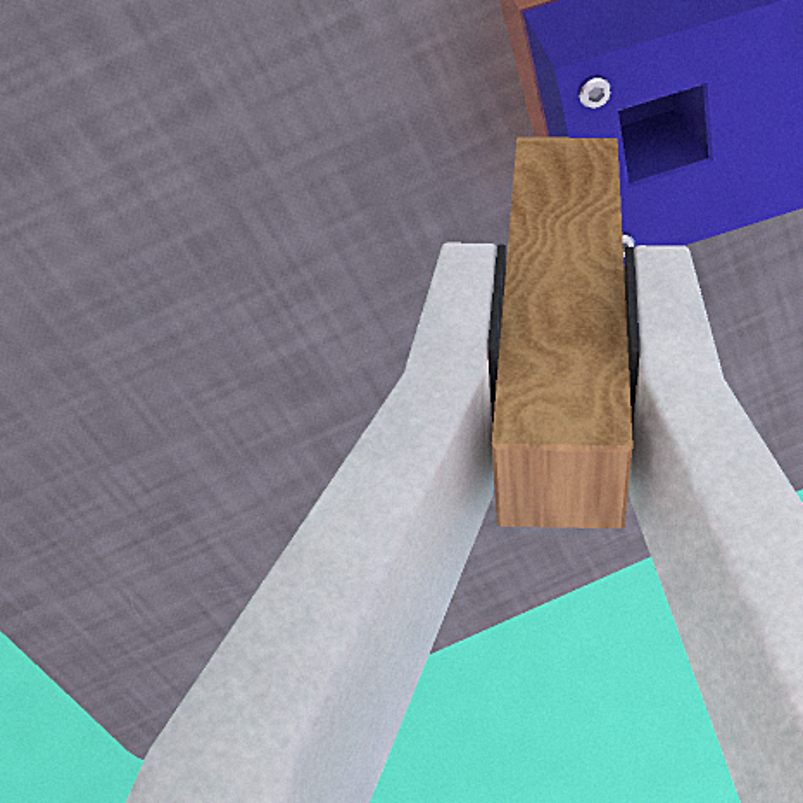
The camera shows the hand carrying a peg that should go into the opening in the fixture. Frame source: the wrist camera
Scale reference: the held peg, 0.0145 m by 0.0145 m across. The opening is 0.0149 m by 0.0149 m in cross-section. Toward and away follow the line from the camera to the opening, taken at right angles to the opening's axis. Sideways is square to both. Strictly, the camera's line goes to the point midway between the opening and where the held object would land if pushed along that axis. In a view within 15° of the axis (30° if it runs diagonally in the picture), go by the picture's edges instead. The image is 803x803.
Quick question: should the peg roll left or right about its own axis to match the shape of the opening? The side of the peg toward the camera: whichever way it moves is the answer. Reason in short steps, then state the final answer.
Across its leading end, its midline runs from (521, 177) to (611, 178)
Matched to the opening, that would run from (522, 183) to (611, 171)
So it's rolled about 10° right
So: left
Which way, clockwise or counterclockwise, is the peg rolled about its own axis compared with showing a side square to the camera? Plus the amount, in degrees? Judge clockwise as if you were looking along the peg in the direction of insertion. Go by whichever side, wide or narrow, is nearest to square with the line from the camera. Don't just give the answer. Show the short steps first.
Across its leading end, its midline runs from (521, 177) to (611, 178)
Square to the camera, that would run from (521, 177) to (611, 178)
So it's rolled about 0°
So: 0 deg
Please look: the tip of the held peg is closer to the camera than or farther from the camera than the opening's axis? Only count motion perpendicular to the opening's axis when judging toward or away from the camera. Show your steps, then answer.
Leading end at (566, 177), opening at (666, 137)
Gap along the axis ≈ 17.7 mm
Pushed straight in, it lands at (537, 118)
Its miss has a component of 83.0 px closer to the camera
Scale that way ≈ 4.98 px/mm
Offset = 83.0 / 4.98 = 16.7 mm
So: closer
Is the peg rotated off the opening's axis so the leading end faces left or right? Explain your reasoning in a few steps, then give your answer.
Leading end at (566, 177)
50 mm back along its center line: (562, 434)
If it were straight, that would be at (683, 414)
The difference has a component of 112.3 px left
At about 8.75 px/mm, that's 112.3 / 8.75 = 12.8 mm
Its back end leans asin(12.8 / 50) = 15° that way, so its leading end points right
So: right
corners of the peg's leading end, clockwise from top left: (520, 138), (614, 139), (609, 214), (522, 213)
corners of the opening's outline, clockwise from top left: (619, 112), (704, 86), (709, 160), (630, 184)
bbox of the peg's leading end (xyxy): [520, 138, 614, 214]
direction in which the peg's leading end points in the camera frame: [0.03, -0.71, 0.71]
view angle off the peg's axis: 35 deg
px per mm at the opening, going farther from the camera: 4.7
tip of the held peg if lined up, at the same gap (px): (703, 193)
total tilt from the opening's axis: 16 deg
